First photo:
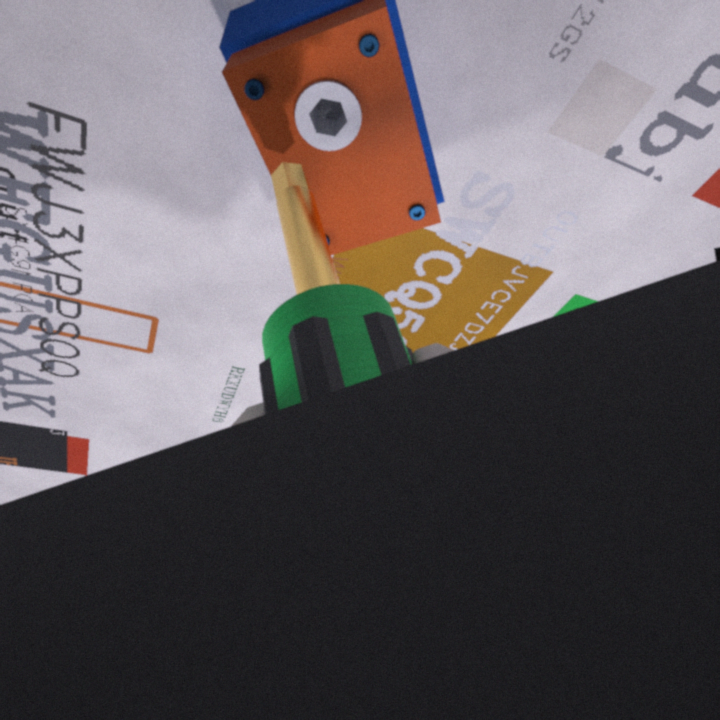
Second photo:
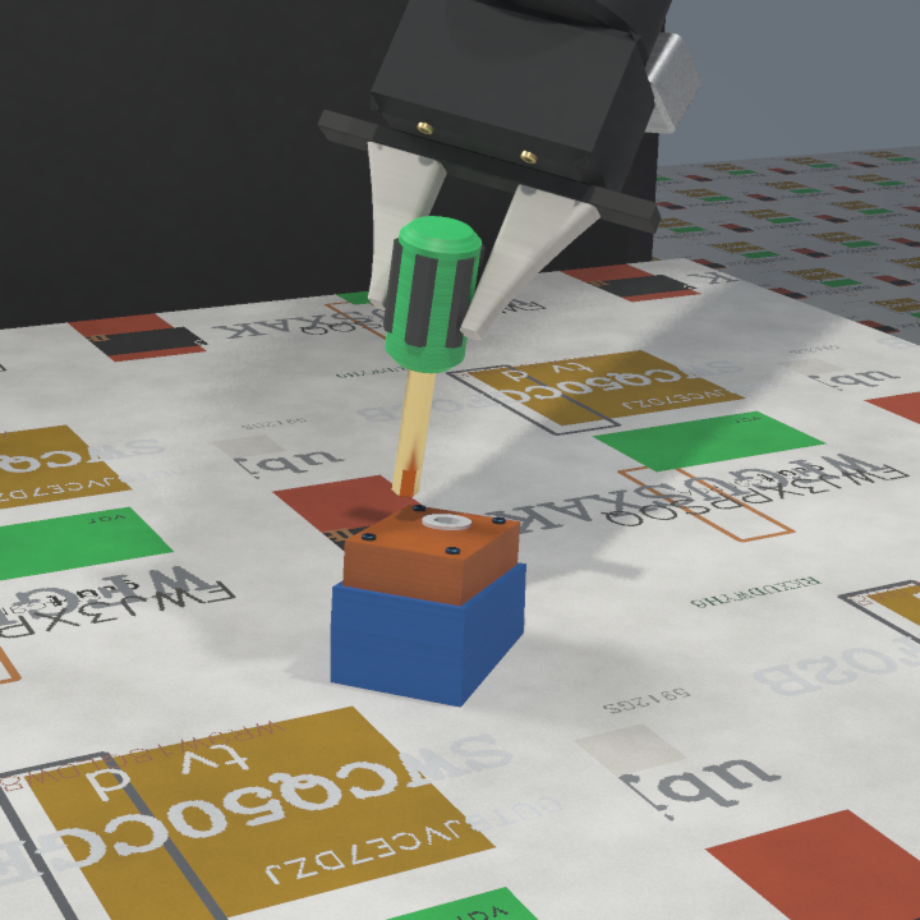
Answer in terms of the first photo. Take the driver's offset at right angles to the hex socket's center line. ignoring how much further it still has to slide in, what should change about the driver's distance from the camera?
make it closer
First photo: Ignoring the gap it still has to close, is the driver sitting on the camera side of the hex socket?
No
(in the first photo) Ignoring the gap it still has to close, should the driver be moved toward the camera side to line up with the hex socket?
Yes
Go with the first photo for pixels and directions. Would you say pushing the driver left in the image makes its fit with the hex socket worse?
Yes
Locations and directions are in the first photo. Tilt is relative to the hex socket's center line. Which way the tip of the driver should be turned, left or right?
It should be turned to the right.
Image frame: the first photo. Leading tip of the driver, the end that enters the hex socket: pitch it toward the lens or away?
Away
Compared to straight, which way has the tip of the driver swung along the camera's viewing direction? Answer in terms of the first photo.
Toward the camera
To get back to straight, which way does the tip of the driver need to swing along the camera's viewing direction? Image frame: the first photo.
Away from the camera
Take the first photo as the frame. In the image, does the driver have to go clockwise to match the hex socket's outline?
No.
